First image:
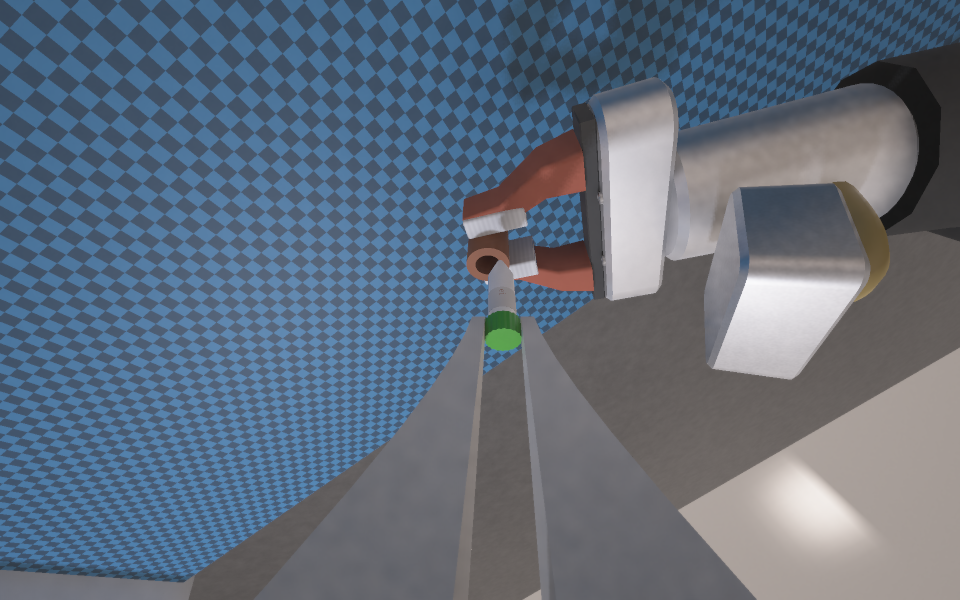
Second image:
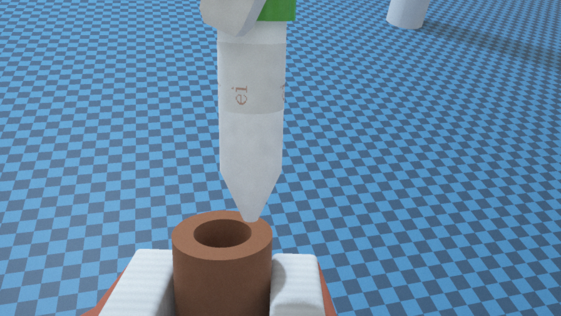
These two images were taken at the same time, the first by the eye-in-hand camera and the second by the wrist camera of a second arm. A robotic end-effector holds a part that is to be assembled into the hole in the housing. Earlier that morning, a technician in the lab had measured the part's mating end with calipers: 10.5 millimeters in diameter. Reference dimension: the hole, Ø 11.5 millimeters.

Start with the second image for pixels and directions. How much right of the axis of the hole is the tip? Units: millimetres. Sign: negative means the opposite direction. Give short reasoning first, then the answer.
Tip at [250, 218], hole at [222, 232]
Gap along the axis ≈ 6.9 mm
Pushed straight in, it lands at [249, 252]
Its miss has a component of 27.2 px right
Scale that way ≈ 5.28 px/mm
Offset = 27.2 / 5.28 = 5.2 mm
Final answer: 5.2

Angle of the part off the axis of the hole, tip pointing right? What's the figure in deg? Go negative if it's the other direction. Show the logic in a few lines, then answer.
Tip at [250, 218]
30 mm back along its center line: [251, 43]
If it were straight, that would be at [253, 43]
The difference has a component of 1.8 px left
At about 6.53 px/mm, that's 1.8 / 6.53 = 0.3 mm
Its rear end leans asin(0.3 / 30) = 1° that way, so its tip points right
Final answer: 1

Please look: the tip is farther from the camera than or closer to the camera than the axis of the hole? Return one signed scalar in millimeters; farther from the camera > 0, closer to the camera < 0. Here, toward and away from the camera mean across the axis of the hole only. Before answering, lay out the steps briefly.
The second image: tip at [250, 218], hole at [222, 232]
The first image: tip at [500, 262], hole at [487, 265]
Let g be the gap along the axis, d the offset away from the second image's camera, and s the offset to the right in the second image
s ≈ 5.1 mm
In the second image it looks 2.2 mm out along the axis: 0.87 g + 0.48 d - 0.02 s = 2.2
In the first image it looks 5.3 mm across the axis (right is positive): -0.93 d - 0.37 s = 5.3
Solving: g = 6.9 mm, d = -7.7 mm
Final answer: -7.7

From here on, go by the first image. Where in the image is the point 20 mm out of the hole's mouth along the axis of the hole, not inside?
[487, 296]

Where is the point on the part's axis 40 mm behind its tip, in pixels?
[503, 336]

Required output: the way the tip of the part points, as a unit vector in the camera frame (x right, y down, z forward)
[0.01, -0.73, 0.69]

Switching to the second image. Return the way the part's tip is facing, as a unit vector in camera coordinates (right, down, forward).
[-0.03, 0.94, 0.34]

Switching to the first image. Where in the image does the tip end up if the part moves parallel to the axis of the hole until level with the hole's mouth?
[500, 252]
